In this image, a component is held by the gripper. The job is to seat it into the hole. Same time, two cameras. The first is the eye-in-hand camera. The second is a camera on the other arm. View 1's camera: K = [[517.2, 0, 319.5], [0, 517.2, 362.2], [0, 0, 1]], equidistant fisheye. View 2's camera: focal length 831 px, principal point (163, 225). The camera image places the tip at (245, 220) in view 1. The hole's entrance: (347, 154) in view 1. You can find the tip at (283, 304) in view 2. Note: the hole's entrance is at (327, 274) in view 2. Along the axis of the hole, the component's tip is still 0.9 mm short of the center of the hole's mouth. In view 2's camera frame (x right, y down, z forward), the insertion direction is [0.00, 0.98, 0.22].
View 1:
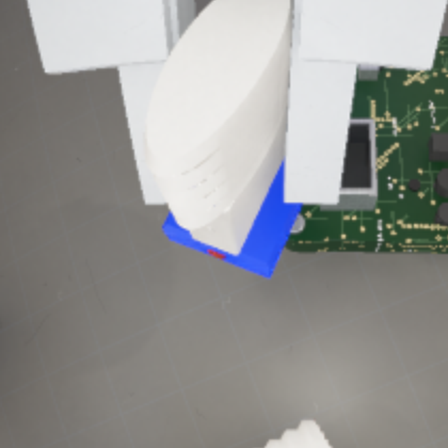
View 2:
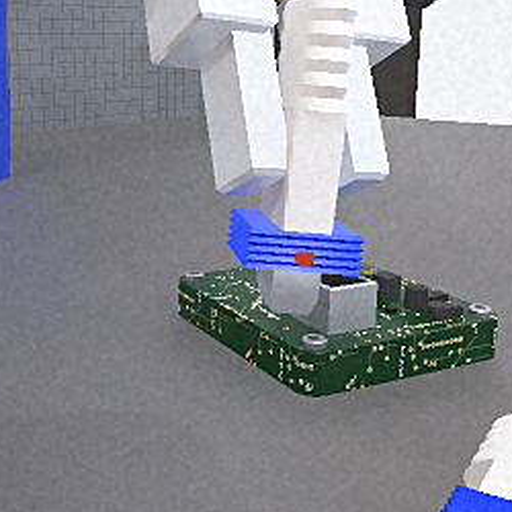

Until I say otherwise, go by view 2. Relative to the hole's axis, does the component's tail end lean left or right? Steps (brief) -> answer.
Tip at (283, 304)
50 mm back along its center line: (307, 105)
If it were straight, that would be at (290, 105)
The difference has a component of 16.6 px right
At about 4.2 px/mm, that's 16.6 / 4.2 = 4.0 mm
Its tail end leans asin(4.0 / 50) = 5° that way, so its tip points left
=> right
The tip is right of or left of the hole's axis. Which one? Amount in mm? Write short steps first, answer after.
Tip at (283, 304), hole at (327, 274)
Gap along the axis ≈ 0.9 mm
Pushed straight in, it lands at (283, 308)
Its miss has a component of 41.9 px left
Scale that way ≈ 3.75 px/mm
Offset = 41.9 / 3.75 = 11.2 mm
=> 11.2 mm left
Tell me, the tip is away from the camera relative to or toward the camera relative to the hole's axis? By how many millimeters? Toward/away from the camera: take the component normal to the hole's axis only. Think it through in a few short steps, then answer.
View 2: tip at (283, 304), hole at (327, 274)
View 1: tip at (245, 220), hole at (347, 154)
Let g be the gap along the axis, d the offset away from view 2's camera, and s the offset to the right in view 2
s ≈ -11.2 mm
In view 2 it looks -8.3 mm out along the axis: 0.96 g + 0.27 d + 0.01 s = -8.3
In view 1 it looks -20.1 mm out along the axis: 0.45 g + 0.77 d - 0.45 s = -20.1
Solving: g = 0.8 mm, d = -33.1 mm
=> 33.1 mm toward
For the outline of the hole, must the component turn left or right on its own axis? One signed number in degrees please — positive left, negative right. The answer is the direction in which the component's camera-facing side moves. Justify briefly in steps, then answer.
Across its tip, its midline runs from (266, 303) to (301, 306)
Matched to the hole, that would run from (268, 305) to (298, 304)
So it's rolled about 22° left
=> -22
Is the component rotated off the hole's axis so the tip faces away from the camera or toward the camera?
toward
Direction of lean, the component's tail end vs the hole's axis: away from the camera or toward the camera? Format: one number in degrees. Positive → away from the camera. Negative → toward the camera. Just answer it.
4
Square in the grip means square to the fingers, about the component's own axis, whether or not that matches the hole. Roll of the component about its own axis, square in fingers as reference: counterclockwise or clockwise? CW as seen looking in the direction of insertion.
clockwise
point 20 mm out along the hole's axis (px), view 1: (350, 119)
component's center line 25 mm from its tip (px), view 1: (239, 185)
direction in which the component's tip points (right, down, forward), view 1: [-0.09, 0.07, 0.99]
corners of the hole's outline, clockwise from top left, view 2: (288, 268), (323, 263), (367, 281), (331, 286)
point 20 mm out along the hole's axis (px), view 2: (330, 206)
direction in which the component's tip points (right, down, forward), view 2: [-0.09, 0.98, 0.17]
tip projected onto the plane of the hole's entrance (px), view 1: (245, 222)
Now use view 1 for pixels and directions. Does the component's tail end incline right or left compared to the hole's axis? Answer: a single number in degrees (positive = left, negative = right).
-6
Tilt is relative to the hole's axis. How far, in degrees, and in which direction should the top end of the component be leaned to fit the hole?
6° to the left
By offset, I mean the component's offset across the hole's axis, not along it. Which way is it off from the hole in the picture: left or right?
Left
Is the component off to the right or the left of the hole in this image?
The left
